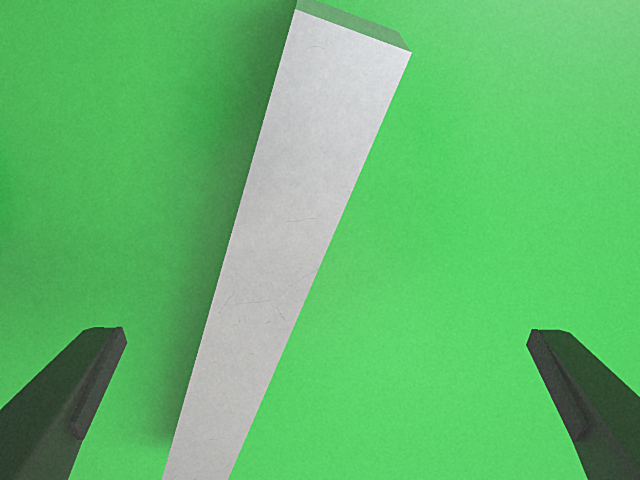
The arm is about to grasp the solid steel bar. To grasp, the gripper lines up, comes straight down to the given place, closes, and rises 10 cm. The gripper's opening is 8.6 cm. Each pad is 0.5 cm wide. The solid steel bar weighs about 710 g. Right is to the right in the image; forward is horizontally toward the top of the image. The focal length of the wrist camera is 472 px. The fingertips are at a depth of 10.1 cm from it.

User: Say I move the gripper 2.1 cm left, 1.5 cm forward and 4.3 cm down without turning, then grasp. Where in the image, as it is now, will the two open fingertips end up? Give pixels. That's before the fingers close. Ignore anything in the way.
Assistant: (90, 179) and (408, 181)

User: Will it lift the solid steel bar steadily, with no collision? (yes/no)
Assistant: no
